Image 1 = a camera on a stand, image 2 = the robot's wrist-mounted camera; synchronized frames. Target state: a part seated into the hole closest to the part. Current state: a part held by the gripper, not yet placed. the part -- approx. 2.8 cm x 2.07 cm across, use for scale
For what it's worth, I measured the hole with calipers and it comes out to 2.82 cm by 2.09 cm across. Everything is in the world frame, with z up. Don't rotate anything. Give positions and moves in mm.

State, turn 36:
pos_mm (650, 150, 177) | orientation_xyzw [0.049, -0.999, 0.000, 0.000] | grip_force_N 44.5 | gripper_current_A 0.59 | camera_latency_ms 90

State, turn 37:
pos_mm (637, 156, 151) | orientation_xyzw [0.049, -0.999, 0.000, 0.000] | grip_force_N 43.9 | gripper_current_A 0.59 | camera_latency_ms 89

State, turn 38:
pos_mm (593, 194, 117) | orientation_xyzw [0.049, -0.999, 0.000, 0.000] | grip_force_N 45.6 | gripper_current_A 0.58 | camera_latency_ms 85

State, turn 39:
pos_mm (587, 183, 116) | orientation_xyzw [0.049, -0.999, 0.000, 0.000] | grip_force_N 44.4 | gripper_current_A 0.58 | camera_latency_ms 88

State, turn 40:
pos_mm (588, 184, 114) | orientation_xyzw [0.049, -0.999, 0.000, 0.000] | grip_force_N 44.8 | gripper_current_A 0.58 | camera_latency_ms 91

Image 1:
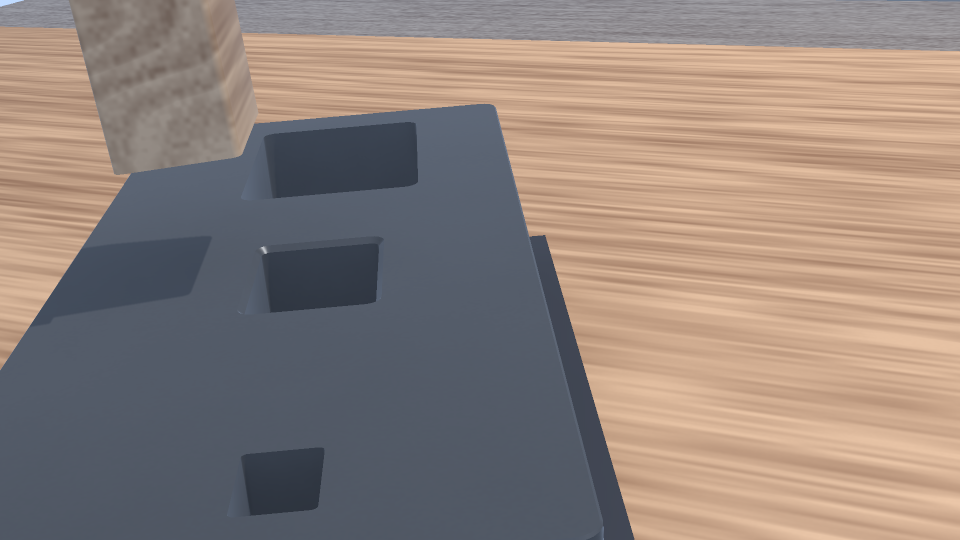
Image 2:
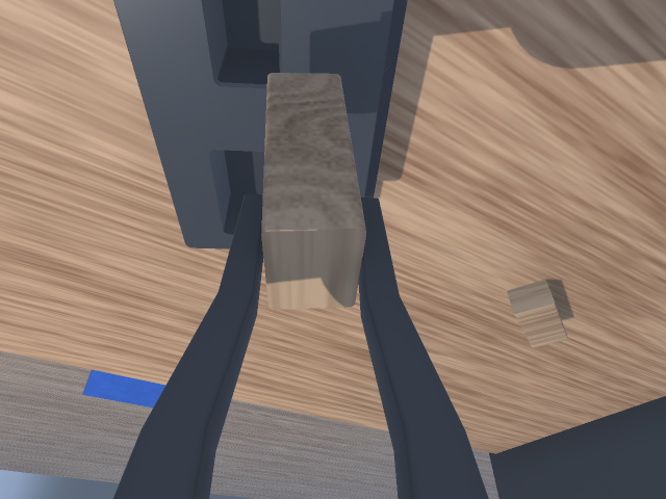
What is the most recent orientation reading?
[0.049, -0.999, 0.000, 0.000]

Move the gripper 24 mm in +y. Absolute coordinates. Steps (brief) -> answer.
Now at (588, 184, 114)
Move by (0, 24, 0)
x: 588 + 0 = 588
y: 184 + 24 = 208
z: 114 + 0 = 114
Answer: (588, 208, 114)

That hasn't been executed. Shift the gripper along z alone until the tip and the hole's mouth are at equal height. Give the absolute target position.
(588, 184, 93)
